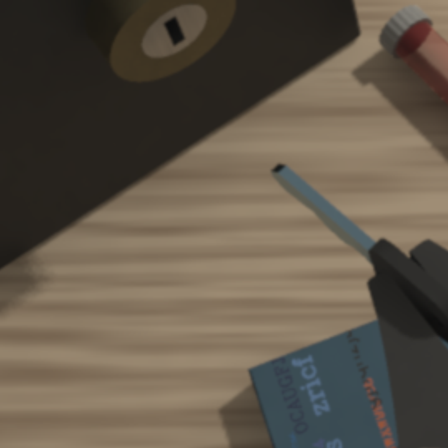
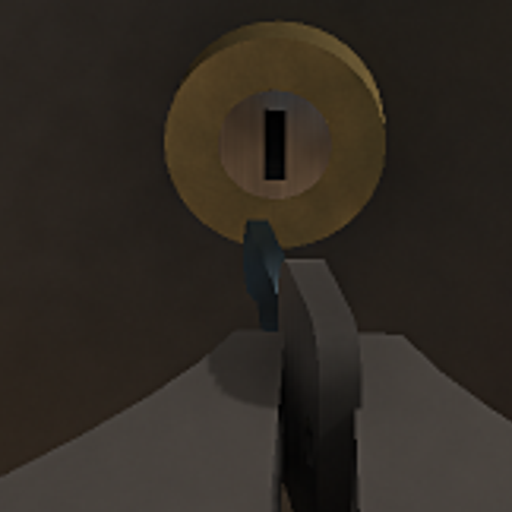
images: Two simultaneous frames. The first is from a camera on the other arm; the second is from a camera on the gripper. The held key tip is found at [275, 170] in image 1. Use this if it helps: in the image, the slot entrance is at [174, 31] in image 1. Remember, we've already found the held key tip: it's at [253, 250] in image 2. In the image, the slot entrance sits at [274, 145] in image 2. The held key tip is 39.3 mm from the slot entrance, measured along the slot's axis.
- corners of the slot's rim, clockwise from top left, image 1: [163, 23], [175, 15], [185, 38], [173, 46]
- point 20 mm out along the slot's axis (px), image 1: [226, 99]
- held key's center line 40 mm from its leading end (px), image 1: [422, 296]
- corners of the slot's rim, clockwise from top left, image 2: [264, 109], [286, 110], [285, 180], [263, 179]
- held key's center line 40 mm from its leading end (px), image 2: [318, 412]
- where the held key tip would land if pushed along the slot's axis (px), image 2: [268, 144]
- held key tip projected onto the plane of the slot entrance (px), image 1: [171, 33]
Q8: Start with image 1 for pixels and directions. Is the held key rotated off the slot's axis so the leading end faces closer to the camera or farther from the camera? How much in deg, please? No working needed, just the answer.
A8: 0°
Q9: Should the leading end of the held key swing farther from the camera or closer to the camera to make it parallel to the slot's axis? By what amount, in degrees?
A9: 0°
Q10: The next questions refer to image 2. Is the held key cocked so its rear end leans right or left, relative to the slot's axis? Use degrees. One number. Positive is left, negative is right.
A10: -10
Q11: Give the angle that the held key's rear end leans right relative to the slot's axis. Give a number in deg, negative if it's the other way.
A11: 10
